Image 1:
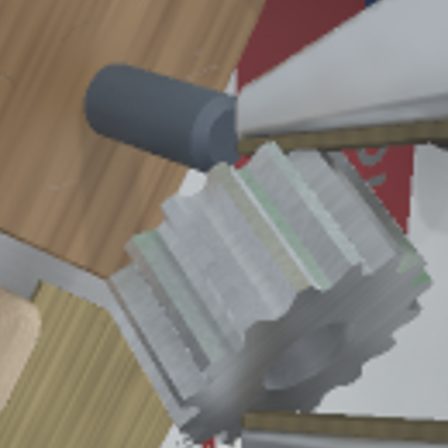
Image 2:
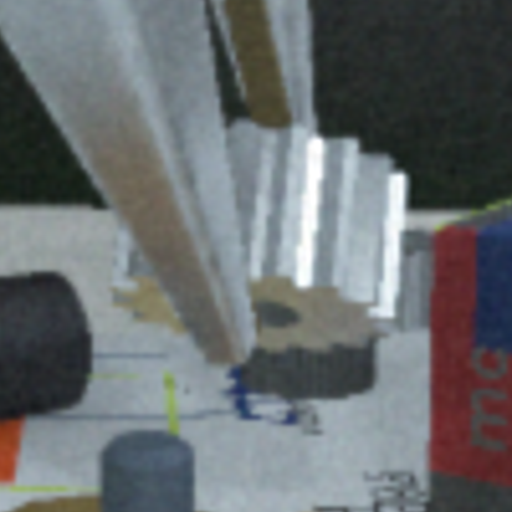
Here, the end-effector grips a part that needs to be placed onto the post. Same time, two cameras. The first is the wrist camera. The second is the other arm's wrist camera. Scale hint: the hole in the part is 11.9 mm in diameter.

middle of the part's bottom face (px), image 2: (251, 312)
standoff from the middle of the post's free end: 13 mm
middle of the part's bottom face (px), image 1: (231, 241)
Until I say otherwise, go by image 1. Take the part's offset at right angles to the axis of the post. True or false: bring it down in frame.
False
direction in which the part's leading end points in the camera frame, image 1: [-0.38, -0.75, 0.55]
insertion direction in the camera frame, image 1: [-0.52, -0.32, 0.79]
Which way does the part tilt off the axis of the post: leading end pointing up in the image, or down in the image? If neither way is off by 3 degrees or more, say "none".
up
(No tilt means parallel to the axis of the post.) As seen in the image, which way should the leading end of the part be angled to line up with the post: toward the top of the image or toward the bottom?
bottom
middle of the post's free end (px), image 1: (229, 137)
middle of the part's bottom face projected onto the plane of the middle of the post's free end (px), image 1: (159, 210)
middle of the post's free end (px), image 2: (147, 439)
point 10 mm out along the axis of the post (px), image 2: (147, 352)
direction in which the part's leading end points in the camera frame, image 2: [-0.10, 0.91, -0.41]
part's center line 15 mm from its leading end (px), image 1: (298, 340)
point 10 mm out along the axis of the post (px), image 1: (286, 157)
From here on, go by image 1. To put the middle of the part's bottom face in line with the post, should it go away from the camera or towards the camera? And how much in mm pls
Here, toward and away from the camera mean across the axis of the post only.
away, 7 mm
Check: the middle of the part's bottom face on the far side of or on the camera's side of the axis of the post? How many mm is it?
camera's side, 7 mm
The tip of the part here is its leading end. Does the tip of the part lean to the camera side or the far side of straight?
It leans to the camera side, by 7°.
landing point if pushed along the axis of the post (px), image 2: (250, 420)
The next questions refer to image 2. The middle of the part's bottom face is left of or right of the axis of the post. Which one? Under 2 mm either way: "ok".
right
